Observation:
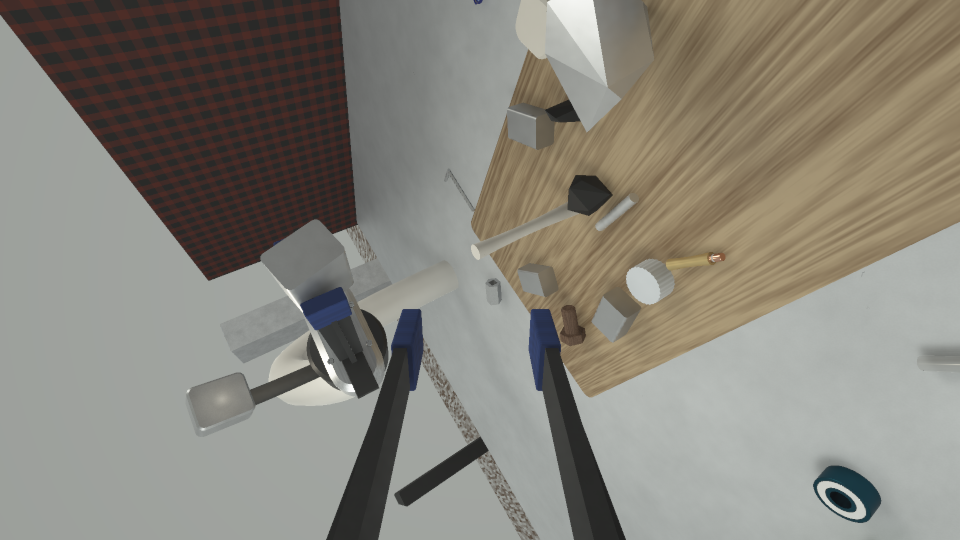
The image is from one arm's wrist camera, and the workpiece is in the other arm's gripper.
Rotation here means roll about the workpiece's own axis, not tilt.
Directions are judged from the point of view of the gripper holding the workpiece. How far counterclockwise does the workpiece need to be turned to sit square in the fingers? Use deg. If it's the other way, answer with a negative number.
16

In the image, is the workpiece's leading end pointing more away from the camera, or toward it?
Toward

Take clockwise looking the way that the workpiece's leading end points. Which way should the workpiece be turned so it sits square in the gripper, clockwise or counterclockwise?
Counterclockwise

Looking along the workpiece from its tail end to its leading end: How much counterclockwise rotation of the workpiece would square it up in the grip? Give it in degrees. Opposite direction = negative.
16

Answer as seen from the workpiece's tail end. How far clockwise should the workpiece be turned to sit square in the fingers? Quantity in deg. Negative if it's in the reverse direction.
-16
